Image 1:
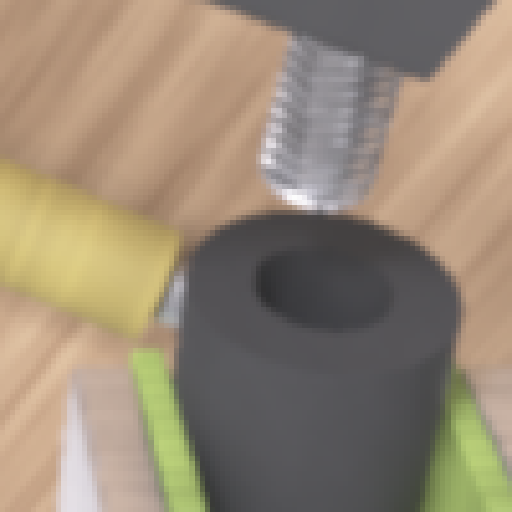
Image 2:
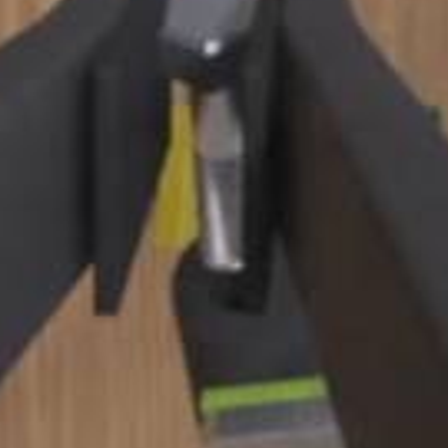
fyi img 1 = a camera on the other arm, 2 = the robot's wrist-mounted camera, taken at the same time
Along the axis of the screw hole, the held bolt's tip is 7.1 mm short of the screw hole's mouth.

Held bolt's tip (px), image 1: (314, 175)
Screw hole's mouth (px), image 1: (323, 288)
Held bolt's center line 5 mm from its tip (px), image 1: (335, 96)
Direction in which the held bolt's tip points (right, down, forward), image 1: [-0.06, 0.79, 0.61]
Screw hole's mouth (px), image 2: (237, 278)
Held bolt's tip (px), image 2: (228, 246)
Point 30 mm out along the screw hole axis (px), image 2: (204, 76)
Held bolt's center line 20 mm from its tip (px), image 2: (218, 98)
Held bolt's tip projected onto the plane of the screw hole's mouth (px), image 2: (235, 290)
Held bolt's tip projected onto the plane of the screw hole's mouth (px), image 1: (296, 287)
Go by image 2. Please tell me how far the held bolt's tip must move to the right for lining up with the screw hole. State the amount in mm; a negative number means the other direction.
0
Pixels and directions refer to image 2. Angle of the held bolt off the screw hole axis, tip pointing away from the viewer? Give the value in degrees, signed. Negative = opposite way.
-2.9
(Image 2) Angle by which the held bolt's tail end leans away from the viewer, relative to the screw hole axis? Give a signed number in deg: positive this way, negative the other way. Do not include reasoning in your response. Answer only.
+2.9
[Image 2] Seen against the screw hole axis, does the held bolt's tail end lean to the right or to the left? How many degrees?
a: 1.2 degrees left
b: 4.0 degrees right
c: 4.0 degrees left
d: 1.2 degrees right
b
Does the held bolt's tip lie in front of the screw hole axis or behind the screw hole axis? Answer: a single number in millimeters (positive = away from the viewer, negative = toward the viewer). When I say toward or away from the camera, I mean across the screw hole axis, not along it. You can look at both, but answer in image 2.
-1
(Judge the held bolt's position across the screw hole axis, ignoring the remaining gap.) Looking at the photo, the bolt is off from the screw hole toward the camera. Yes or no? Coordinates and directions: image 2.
Yes
